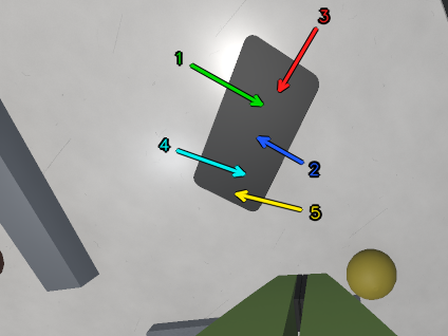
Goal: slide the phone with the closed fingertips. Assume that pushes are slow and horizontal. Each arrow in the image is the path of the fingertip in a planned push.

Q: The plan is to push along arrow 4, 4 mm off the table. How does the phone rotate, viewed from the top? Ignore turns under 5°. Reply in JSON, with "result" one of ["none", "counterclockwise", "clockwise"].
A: {"result": "counterclockwise"}
